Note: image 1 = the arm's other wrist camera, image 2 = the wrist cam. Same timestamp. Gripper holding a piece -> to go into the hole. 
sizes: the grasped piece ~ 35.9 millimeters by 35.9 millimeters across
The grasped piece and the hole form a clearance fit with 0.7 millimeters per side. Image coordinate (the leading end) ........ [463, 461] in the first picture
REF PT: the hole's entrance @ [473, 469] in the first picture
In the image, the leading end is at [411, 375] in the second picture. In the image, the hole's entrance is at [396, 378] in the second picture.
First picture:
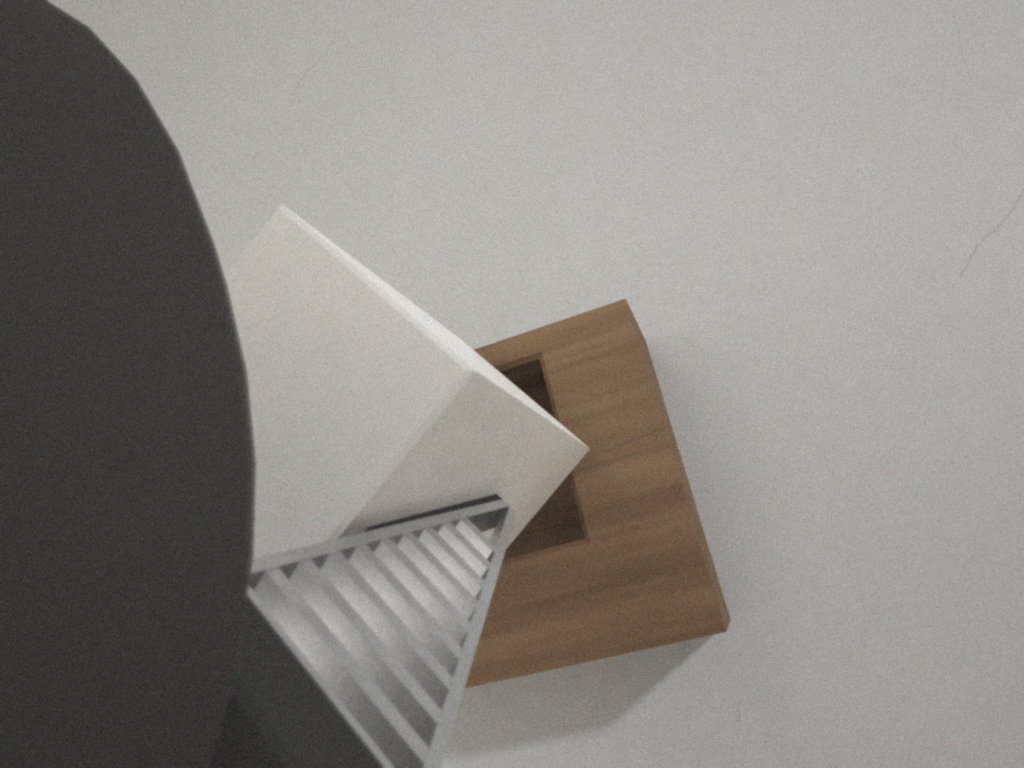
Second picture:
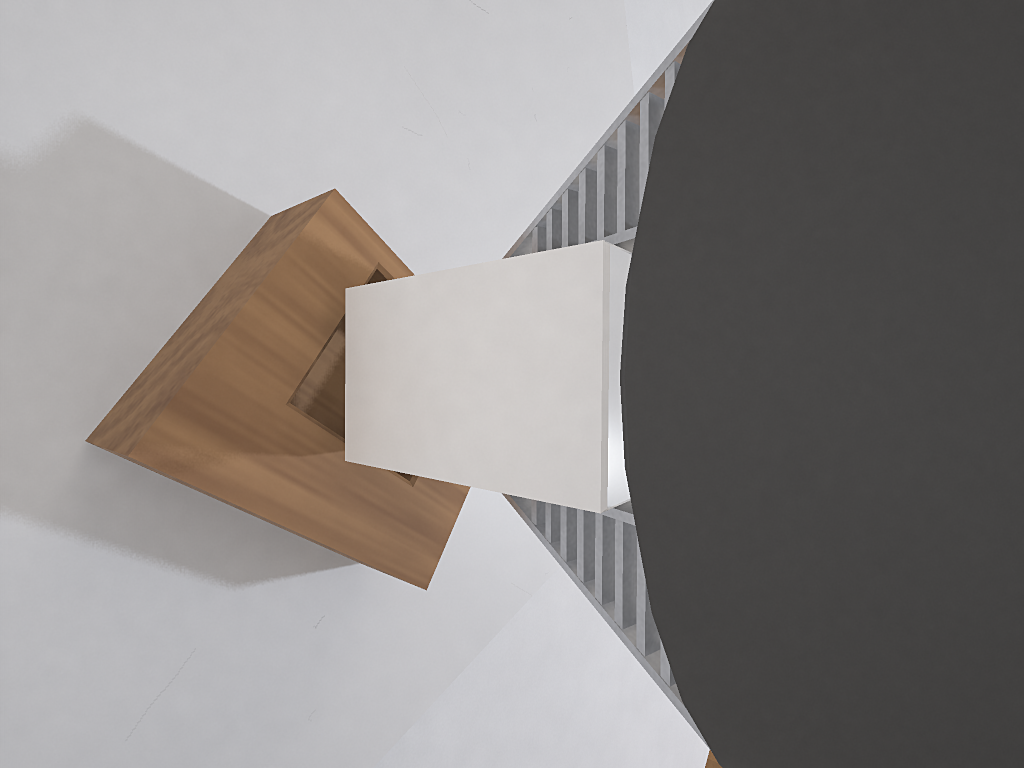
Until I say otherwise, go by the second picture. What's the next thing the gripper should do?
Roll the piece 34.4° clockwise, as seen from its back end. Shift the piece 0.8 mm down in the image and 0.6 mm toward the camera. Then slide it straight in.
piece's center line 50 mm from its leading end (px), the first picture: [324, 414]
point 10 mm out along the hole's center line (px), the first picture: [454, 463]
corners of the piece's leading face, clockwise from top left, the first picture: [460, 343], [585, 449], [468, 590], [353, 472]
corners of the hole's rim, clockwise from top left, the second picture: [379, 268], [470, 361], [412, 482], [292, 403]
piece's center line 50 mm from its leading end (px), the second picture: [598, 376]
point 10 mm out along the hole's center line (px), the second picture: [423, 378]
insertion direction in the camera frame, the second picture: [-0.78, -0.01, 0.63]
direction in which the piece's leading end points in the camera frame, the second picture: [-0.78, -0.02, 0.63]
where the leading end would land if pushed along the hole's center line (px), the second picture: [398, 375]
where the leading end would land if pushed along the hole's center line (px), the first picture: [472, 464]

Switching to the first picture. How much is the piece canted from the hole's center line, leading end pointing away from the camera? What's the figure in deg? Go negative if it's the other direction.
0.3

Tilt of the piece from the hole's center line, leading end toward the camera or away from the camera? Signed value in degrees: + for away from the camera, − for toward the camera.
0.3
